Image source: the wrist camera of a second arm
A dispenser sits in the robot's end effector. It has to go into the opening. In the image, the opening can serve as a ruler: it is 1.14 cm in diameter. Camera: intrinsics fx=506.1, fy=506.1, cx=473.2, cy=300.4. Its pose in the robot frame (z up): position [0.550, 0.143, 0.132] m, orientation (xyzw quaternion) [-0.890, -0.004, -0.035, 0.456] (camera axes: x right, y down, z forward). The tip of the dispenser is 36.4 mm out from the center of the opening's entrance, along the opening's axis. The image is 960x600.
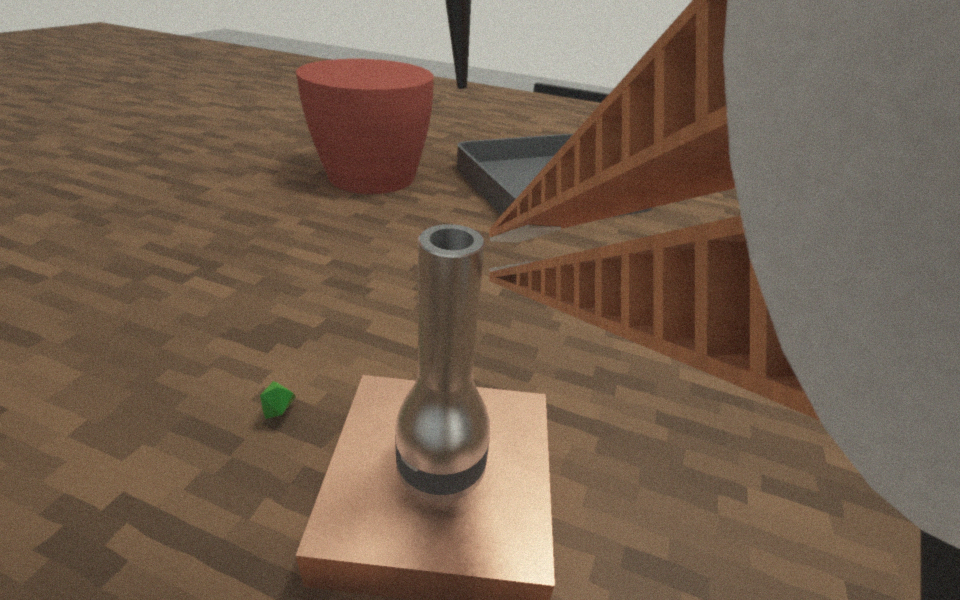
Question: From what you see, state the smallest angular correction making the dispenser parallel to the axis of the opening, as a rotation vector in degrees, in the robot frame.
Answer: [2, 6, 0]
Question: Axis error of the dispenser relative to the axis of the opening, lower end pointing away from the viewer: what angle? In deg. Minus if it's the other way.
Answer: -1
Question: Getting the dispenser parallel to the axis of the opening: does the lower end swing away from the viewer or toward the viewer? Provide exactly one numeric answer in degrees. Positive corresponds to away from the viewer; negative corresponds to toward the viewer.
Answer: +1
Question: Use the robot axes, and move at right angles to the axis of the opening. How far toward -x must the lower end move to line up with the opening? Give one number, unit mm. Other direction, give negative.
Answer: +0.8
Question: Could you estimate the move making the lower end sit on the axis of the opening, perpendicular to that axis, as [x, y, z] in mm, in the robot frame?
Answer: [-0.8, -0.7, 0.0]
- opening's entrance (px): [451, 239]
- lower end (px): [462, 87]
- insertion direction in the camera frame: [-0.07, 0.81, 0.58]
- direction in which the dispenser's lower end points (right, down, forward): [0.04, 0.83, 0.56]
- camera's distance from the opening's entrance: 13.0 cm
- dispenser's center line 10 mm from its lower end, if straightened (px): [464, 35]
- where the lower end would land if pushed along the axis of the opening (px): [454, 237]
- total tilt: 6 deg
